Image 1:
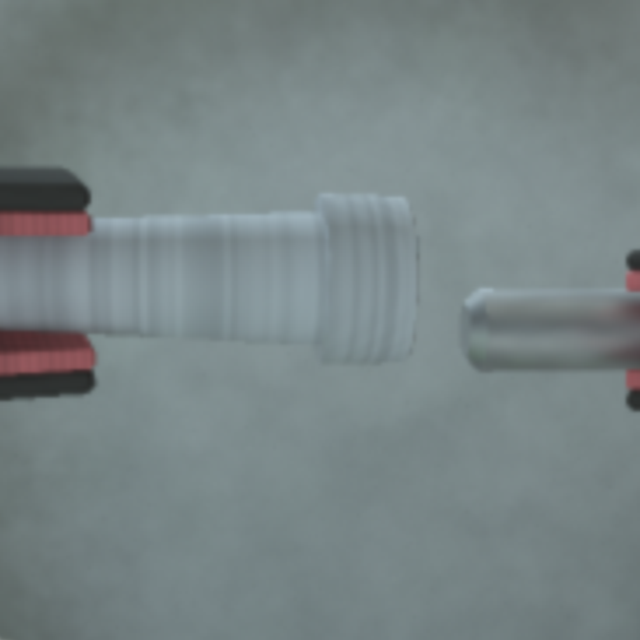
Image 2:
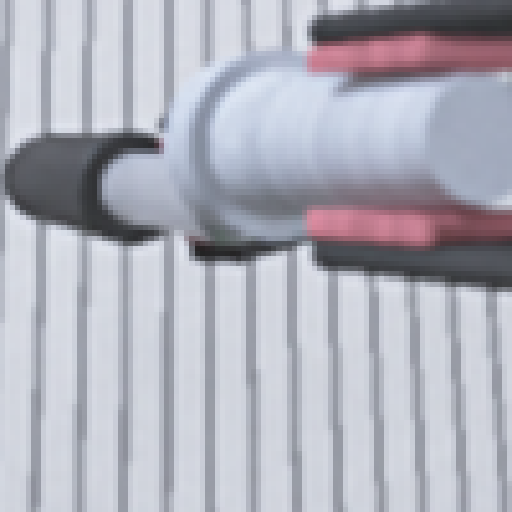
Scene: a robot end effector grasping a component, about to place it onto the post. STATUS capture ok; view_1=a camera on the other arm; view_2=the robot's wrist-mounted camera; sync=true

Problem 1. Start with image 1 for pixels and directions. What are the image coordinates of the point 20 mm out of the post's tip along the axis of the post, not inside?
[299, 330]
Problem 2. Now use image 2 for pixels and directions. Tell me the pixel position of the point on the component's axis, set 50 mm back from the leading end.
[441, 140]
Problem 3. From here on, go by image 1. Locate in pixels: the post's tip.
[464, 330]
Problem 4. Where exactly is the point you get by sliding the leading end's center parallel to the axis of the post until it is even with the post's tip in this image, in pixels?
[466, 281]
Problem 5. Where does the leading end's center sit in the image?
[403, 280]
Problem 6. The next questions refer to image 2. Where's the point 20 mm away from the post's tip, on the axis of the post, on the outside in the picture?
[286, 205]
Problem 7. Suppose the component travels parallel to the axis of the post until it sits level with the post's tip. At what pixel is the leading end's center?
[233, 145]
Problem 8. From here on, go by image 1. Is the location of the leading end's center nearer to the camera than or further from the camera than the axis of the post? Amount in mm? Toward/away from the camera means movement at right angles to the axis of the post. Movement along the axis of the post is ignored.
Nearer, 1.1 mm
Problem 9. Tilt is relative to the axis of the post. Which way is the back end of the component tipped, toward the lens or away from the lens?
Toward the lens
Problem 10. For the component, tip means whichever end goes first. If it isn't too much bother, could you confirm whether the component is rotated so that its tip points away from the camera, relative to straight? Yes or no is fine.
Yes
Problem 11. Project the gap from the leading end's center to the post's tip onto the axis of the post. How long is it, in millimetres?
7.9 mm
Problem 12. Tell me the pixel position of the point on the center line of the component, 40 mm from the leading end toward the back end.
[36, 275]
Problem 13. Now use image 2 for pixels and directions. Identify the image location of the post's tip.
[235, 199]
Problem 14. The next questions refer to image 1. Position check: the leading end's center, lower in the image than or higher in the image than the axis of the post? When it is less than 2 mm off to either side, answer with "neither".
Higher
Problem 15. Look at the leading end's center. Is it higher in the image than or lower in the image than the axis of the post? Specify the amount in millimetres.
Higher, 6.1 mm
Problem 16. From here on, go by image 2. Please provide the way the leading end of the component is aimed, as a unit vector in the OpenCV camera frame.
[-0.34, 0.03, 0.94]
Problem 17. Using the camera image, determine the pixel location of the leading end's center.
[251, 145]
